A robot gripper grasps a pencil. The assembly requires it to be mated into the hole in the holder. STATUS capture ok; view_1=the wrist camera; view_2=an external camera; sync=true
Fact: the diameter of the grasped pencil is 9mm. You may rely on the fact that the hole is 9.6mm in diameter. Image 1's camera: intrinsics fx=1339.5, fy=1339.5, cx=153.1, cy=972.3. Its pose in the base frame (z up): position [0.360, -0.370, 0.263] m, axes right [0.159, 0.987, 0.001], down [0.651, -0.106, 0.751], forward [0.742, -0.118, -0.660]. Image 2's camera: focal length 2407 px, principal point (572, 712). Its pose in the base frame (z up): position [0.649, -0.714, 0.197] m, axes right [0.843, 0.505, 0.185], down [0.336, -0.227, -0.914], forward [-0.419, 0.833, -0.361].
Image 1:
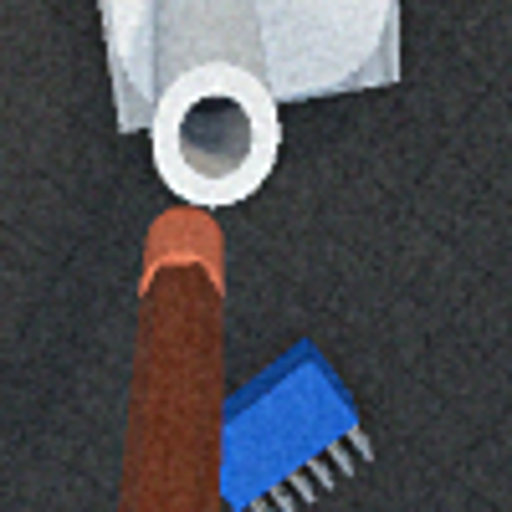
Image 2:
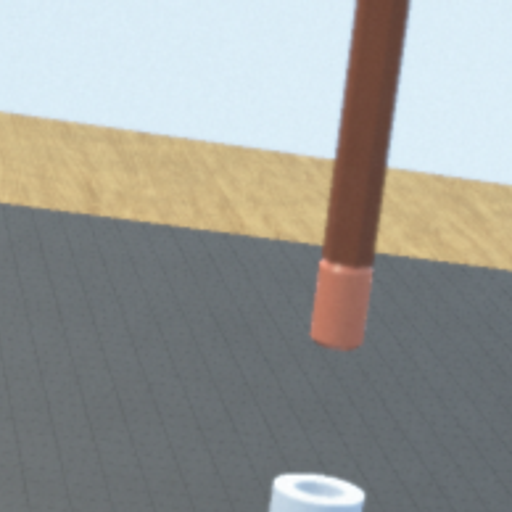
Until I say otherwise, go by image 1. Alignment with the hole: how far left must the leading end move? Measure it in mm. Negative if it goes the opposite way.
-5

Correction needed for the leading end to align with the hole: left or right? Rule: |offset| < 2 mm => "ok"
Right

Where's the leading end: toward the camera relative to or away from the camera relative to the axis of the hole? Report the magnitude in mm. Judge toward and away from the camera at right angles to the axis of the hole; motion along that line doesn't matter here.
Away, 2 mm

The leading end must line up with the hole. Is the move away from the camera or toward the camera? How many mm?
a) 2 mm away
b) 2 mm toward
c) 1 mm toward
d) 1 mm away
b

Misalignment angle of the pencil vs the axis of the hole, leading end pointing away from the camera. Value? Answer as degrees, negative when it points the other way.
-1
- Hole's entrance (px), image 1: (215, 137)
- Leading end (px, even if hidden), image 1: (184, 245)
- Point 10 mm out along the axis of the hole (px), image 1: (217, 165)
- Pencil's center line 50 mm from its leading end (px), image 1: (171, 471)
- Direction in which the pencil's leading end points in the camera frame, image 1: [0.04, -0.76, 0.65]
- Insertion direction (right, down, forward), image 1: [0.00, -0.75, 0.66]
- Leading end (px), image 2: (335, 344)
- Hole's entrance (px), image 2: (319, 489)
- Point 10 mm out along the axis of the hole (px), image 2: (327, 435)
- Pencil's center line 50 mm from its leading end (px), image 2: (376, 49)
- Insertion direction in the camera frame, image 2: [-0.19, 0.91, 0.36]
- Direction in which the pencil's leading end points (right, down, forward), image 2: [-0.17, 0.90, 0.40]
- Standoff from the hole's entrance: 28 mm
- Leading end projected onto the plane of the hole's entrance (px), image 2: (312, 496)
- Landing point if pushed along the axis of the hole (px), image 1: (181, 161)
